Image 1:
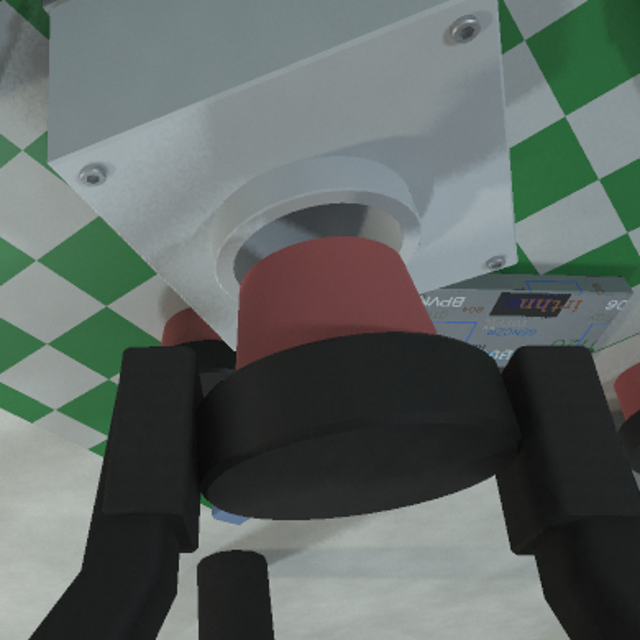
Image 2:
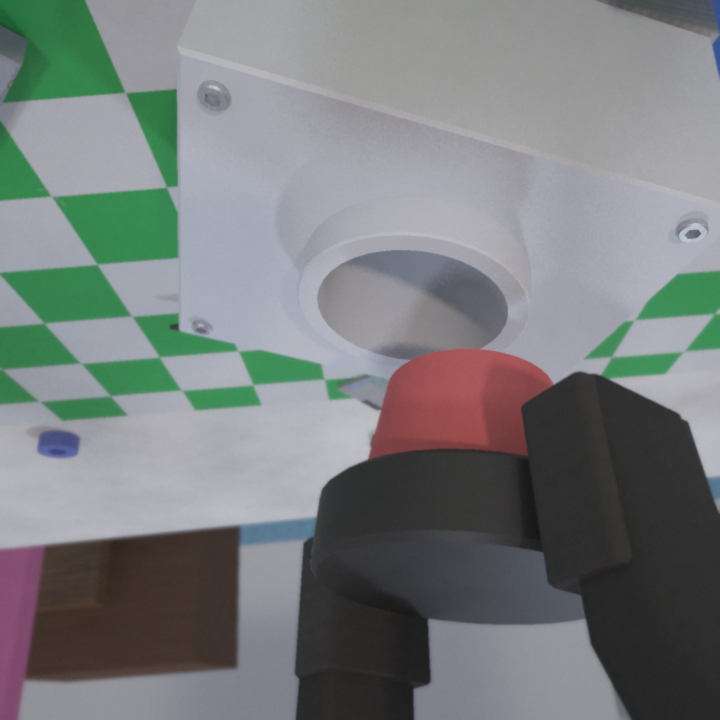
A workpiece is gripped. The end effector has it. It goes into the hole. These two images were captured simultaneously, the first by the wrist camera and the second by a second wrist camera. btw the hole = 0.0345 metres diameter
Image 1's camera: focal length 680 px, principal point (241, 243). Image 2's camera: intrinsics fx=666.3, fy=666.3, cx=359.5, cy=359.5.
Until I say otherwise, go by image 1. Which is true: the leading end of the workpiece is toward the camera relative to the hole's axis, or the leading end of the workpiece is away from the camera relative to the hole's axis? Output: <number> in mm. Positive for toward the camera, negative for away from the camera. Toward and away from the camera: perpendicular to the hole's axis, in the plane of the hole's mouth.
12.4

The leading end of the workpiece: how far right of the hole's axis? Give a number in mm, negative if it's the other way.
-0.7

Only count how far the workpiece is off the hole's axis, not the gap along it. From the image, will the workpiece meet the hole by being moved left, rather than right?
No
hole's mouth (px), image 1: (318, 257)
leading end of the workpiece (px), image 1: (321, 285)
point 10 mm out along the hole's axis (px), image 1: (329, 300)
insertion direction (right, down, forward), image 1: [-0.15, -0.81, 0.57]
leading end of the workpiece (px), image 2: (469, 394)
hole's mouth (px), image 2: (410, 311)
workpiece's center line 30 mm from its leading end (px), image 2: (465, 566)
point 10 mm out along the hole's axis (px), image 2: (405, 359)
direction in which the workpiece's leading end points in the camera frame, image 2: [0.11, -0.84, 0.53]
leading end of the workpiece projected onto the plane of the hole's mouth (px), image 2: (472, 330)
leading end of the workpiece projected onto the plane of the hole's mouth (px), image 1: (306, 223)
